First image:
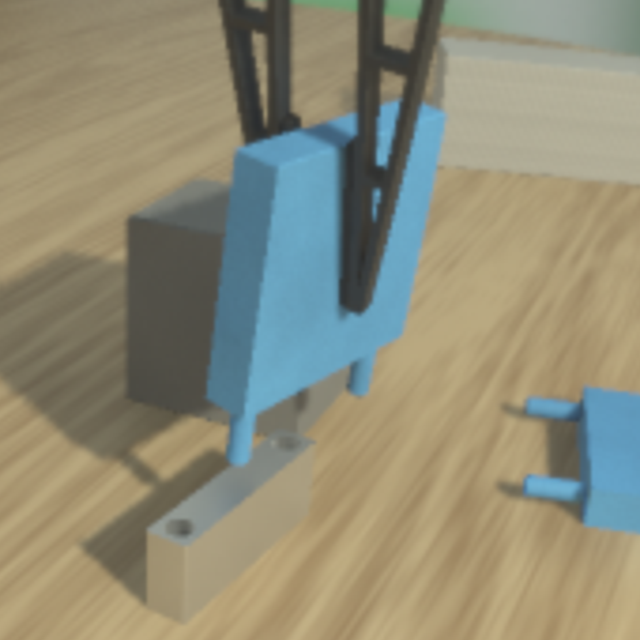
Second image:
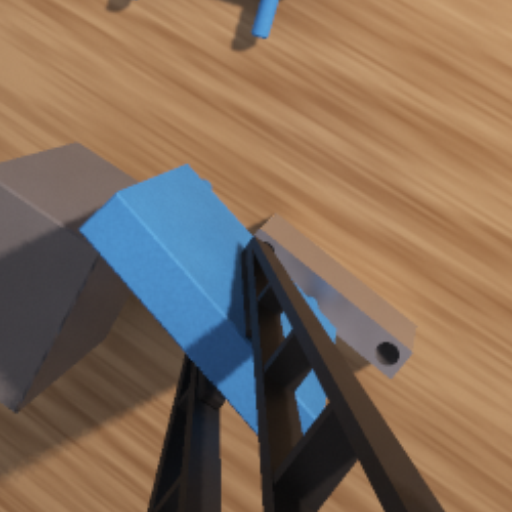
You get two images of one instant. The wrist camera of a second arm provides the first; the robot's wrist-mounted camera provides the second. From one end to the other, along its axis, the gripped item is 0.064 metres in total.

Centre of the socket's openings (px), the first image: (236, 482)
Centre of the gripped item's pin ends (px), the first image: (300, 424)
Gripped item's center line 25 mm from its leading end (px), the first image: (318, 317)
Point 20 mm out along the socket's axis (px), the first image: (241, 389)
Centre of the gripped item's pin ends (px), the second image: (255, 246)
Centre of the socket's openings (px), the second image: (324, 302)
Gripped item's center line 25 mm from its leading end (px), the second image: (237, 269)
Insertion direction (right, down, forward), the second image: [0.25, -0.04, 0.97]
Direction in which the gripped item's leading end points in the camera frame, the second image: [0.14, 0.02, 0.99]
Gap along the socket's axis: 3.7 mm
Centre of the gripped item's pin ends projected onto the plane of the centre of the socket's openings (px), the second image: (259, 242)
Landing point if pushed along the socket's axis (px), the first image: (298, 440)
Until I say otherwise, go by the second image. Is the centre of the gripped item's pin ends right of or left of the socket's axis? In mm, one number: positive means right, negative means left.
-16.4
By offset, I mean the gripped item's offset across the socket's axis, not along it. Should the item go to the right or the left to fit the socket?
It should go to the right.
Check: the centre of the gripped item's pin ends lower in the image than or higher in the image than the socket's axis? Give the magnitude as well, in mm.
13.8 mm higher
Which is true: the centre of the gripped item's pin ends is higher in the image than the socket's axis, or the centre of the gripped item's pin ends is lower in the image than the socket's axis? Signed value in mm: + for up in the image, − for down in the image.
13.8
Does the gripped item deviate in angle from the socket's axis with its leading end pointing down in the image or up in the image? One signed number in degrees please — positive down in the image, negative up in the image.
4
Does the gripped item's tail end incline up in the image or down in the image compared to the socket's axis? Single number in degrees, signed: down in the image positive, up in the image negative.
-4
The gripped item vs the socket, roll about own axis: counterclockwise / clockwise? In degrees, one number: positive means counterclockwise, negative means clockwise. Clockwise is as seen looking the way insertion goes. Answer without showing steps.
-10
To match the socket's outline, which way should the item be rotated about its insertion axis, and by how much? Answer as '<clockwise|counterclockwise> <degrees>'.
counterclockwise 10
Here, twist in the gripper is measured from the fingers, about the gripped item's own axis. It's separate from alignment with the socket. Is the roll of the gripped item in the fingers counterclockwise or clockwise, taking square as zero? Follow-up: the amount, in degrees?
10° clockwise
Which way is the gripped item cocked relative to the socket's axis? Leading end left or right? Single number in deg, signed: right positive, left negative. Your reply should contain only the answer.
-6
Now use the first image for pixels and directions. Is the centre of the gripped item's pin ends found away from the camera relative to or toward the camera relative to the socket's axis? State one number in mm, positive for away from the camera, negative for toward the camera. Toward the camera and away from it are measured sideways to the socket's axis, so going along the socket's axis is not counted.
18.0
